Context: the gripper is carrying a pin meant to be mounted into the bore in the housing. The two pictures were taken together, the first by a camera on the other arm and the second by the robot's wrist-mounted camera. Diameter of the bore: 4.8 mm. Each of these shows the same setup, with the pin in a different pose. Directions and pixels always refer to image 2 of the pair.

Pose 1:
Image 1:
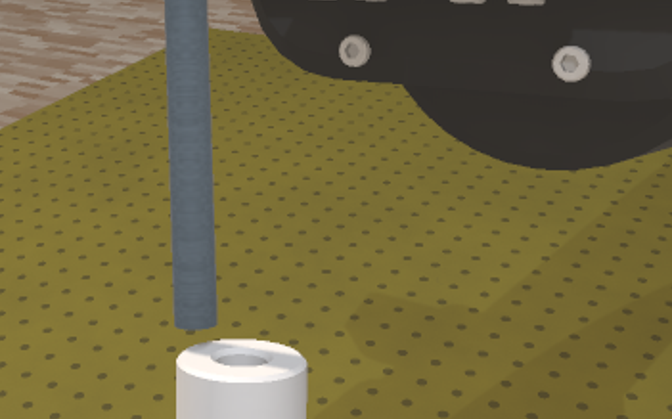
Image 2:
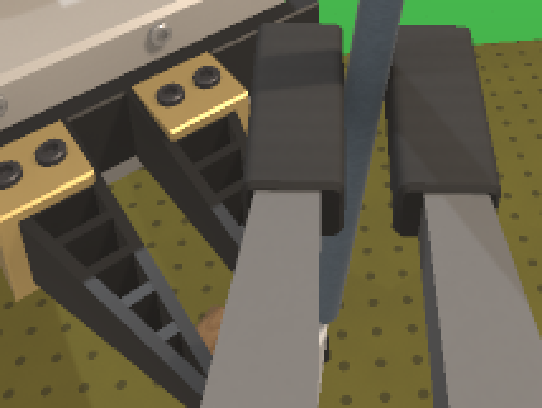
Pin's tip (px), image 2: (323, 307)
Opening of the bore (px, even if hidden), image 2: (281, 314)
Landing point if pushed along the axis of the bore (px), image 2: (322, 315)

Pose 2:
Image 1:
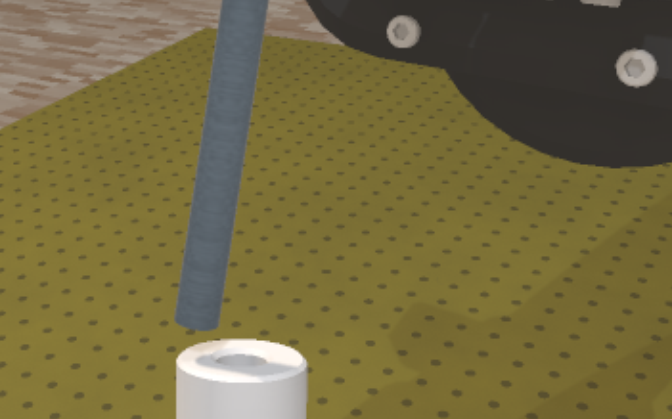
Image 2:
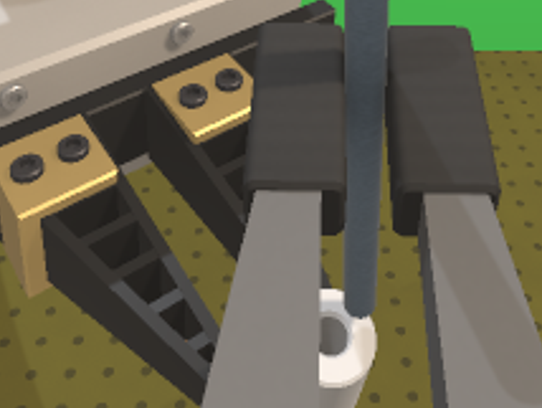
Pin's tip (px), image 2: (359, 301)
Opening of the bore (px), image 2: (330, 334)
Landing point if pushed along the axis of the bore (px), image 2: (355, 315)

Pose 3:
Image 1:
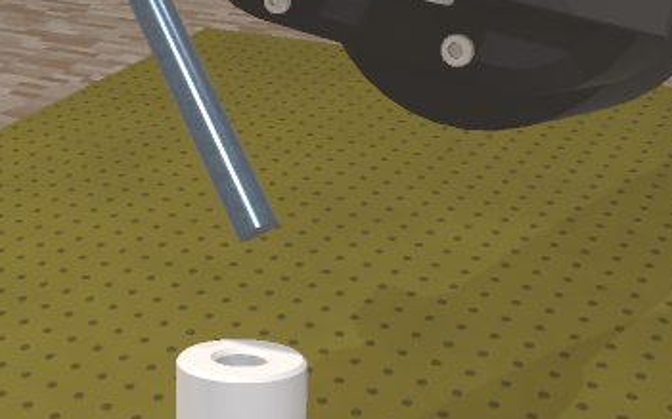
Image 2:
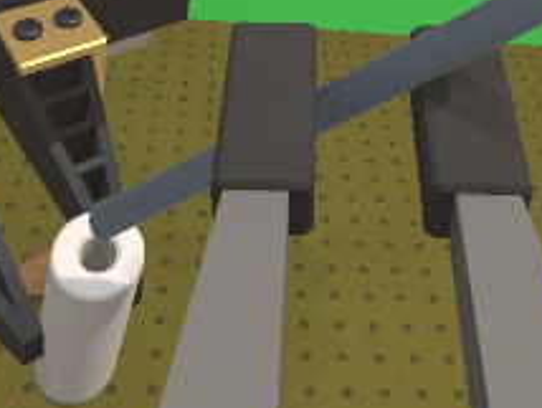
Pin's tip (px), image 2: (103, 222)
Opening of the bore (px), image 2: (98, 252)
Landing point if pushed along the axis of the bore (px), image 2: (92, 269)

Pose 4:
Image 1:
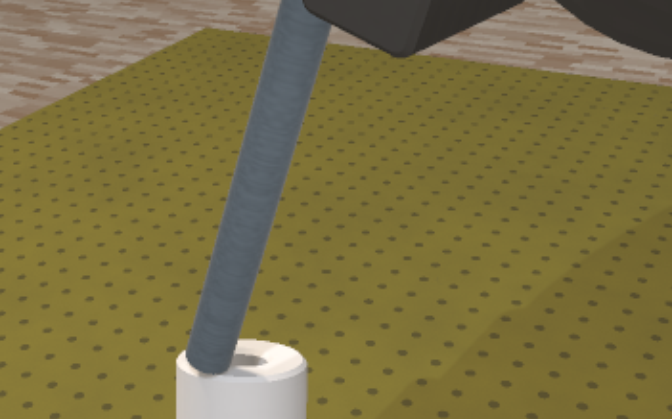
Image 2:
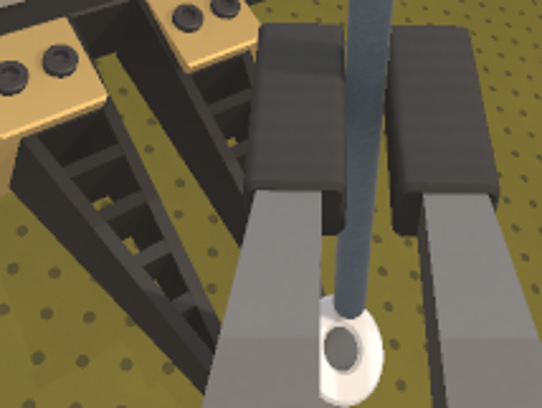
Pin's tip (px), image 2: (349, 302)
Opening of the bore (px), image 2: (342, 347)
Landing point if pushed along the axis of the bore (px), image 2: (345, 304)

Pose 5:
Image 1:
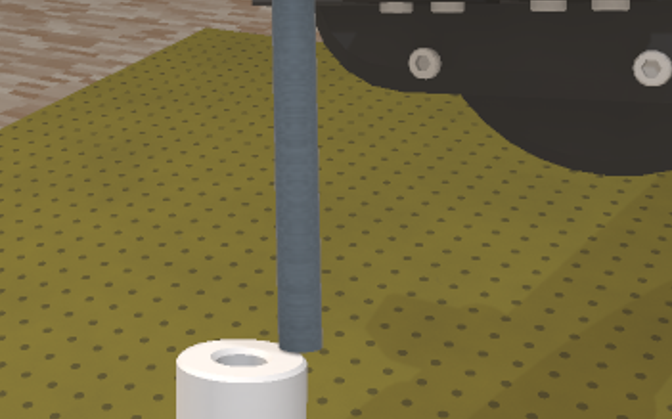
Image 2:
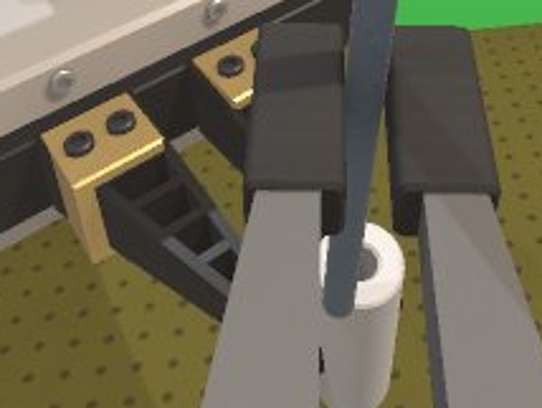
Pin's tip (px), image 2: (338, 301)
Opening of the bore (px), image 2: (359, 261)
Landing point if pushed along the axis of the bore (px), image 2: (338, 302)

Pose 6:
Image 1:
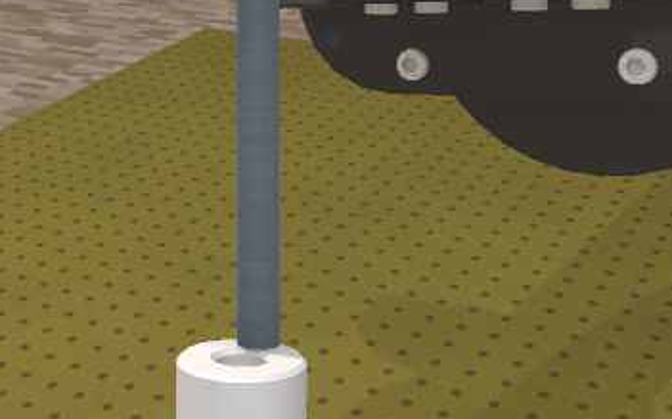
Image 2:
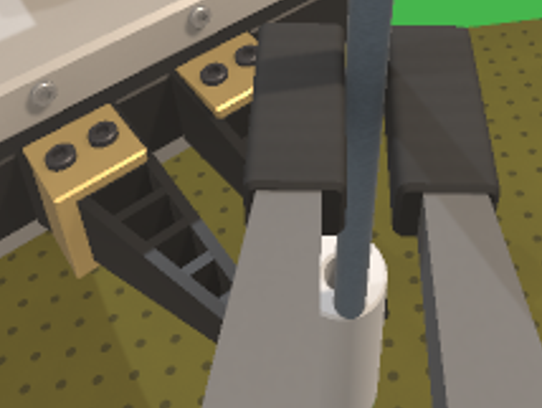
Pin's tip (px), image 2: (349, 302)
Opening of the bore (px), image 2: (341, 272)
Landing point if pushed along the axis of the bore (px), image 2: (349, 303)
